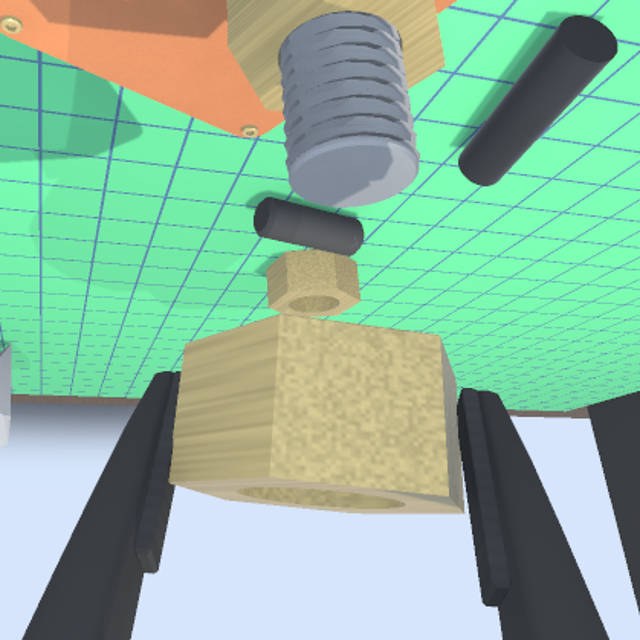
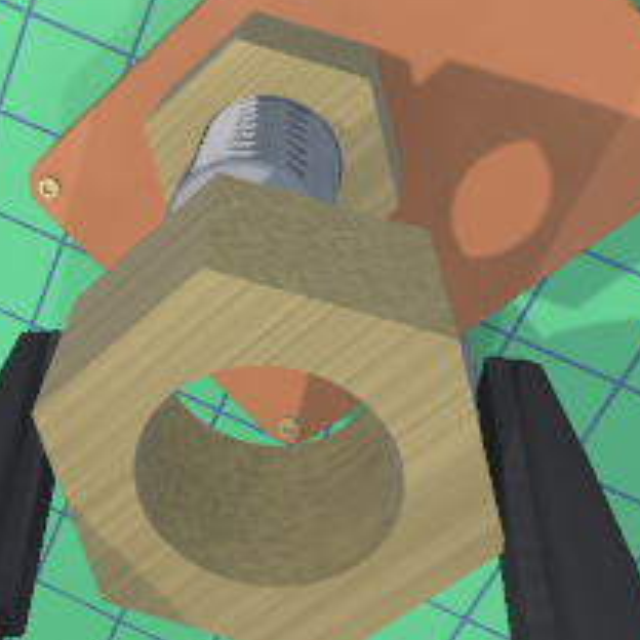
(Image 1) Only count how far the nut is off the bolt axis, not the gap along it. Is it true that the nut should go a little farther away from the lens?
No
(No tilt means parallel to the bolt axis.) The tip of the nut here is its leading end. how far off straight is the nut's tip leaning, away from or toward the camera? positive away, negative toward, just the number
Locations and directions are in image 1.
+2°
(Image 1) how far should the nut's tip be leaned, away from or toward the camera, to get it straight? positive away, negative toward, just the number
-2°
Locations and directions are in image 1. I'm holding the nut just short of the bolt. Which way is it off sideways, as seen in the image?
Left.
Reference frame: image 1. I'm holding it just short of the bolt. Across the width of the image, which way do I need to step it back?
To the right.
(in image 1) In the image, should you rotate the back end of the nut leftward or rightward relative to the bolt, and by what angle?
Rightward, 6°
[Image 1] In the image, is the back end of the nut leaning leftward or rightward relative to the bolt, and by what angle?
Leftward, 6°
